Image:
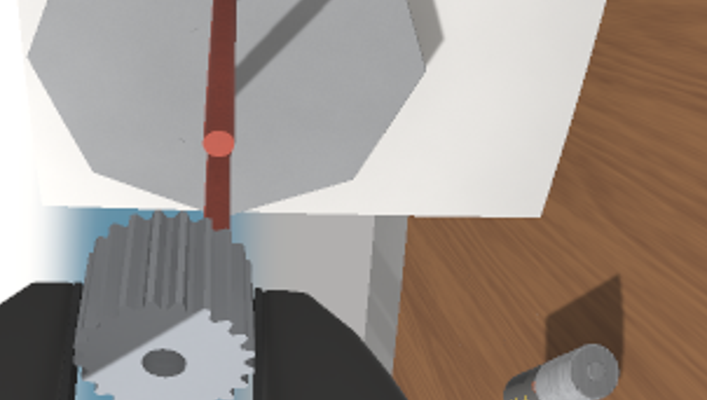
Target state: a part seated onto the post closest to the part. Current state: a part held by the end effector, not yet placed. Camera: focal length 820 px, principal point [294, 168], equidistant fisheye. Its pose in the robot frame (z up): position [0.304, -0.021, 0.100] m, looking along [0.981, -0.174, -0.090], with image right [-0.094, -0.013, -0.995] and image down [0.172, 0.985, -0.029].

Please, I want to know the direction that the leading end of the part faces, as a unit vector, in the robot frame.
[0.68, -0.74, 0.01]

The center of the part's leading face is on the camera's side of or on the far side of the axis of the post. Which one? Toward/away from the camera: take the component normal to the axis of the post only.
Far side

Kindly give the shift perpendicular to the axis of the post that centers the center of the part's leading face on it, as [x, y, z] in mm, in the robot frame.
[-0.6, -0.6, -6.7]

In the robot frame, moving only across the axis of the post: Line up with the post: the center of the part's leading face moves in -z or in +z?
-z

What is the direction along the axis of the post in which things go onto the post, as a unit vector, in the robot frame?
[0.68, -0.73, 0.00]
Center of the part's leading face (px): [169, 272]
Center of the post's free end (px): [218, 143]
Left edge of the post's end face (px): [202, 142]
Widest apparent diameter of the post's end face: 32 px
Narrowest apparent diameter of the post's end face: 26 px
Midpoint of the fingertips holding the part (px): [168, 293]
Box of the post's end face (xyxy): [203, 130, 234, 156]
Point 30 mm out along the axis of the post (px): [215, 259]
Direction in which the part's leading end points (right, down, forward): [-0.07, -0.61, 0.79]
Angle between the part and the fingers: 14°
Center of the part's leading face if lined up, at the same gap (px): [214, 269]
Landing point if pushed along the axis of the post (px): [181, 146]
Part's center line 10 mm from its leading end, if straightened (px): [165, 322]
